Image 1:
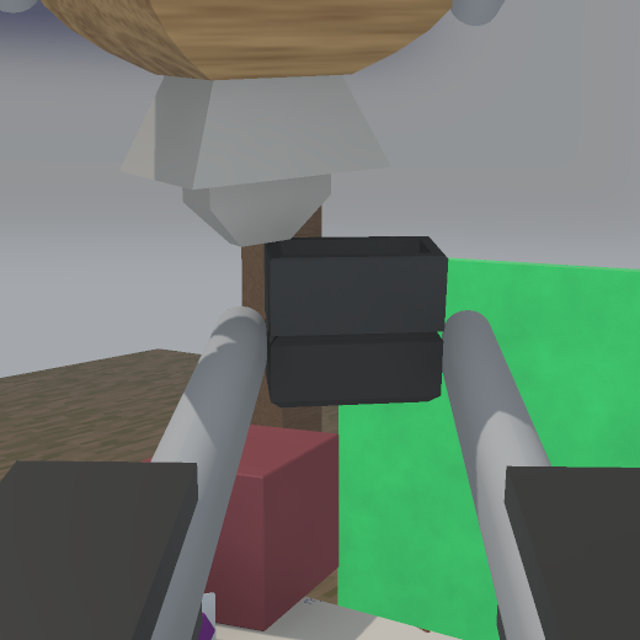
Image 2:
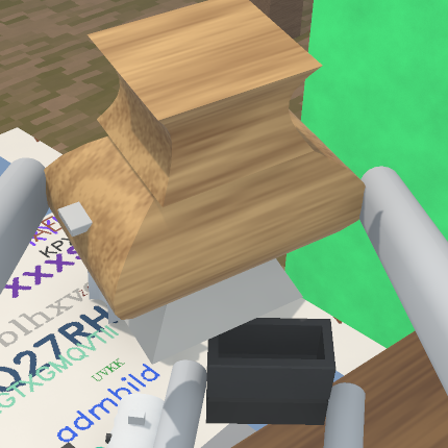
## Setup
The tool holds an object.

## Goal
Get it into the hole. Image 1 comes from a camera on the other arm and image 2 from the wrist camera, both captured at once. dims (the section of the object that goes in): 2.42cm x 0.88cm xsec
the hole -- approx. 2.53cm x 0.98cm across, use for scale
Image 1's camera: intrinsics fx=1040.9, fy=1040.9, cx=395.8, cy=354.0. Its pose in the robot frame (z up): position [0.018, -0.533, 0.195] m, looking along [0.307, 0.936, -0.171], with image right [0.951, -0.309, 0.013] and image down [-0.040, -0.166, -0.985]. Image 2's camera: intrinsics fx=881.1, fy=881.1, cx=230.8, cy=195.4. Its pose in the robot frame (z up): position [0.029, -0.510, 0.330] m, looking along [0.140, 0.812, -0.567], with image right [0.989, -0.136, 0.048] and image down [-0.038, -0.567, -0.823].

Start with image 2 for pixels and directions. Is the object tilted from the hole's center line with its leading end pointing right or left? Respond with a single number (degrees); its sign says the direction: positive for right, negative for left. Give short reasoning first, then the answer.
Leading end at [204, 327]
50 mm back along its center line: [203, 172]
If it were straight, that would be at [209, 178]
The difference has a component of 6.2 px left
At about 4.95 px/mm, that's 6.2 / 4.95 = 1.3 mm
Its tail end leans asin(1.3 / 50) = 1° that way, so its leading end points right
Final answer: 1
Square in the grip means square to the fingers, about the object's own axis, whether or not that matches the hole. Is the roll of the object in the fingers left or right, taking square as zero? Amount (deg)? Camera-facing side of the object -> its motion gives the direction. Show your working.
Across its leading end, its midline runs from [186, 335] to [223, 319]
Square in the fingers, that would run from [183, 327] to [225, 327]
So it's rolled about 30° right
Final answer: Right, 30°
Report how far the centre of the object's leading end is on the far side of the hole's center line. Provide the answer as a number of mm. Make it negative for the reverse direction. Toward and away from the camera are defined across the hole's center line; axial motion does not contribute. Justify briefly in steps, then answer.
Image 2: leading end at [204, 327], hole at [271, 341]
Image 1: leading end at [260, 241], hole at [354, 246]
Let g be the gap along the axis, d the offset away from image 2's camera, and s the offset to the right in image 2
s ≈ -16.1 mm
In image 2 it looks 1.2 mm out along the axis: 0.58 g + 0.81 d + 0.05 s = 1.2
In image 1 it looks 0.5 mm out along the axis: 0.97 g + 0.25 d + 0.02 s = 0.5
Solving: g = 0.3 mm, d = 2.3 mm
Final answer: 2.3
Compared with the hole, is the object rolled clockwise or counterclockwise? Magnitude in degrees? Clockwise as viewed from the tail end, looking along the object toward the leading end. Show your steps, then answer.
Across its leading end, its midline runs from [186, 335] to [223, 319]
Matched to the hole, that would run from [183, 327] to [225, 327]
So it's rolled about 30° counterclockwise
Final answer: Counterclockwise, 30°
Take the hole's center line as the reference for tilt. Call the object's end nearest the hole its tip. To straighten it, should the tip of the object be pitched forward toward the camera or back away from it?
The tip should be pitched back away from the camera.
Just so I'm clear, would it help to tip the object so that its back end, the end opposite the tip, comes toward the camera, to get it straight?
Yes
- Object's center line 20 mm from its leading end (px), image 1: [256, 123]
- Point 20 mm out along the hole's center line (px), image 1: [356, 129]
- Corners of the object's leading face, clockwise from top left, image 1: [229, 243], [278, 235], [290, 239], [241, 247]
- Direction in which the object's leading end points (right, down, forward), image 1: [-0.01, 0.95, 0.32]
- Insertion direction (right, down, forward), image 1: [-0.04, 0.94, 0.35]
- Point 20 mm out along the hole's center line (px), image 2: [277, 288]
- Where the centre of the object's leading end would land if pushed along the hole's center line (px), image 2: [204, 328]
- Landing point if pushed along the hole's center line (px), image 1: [260, 242]
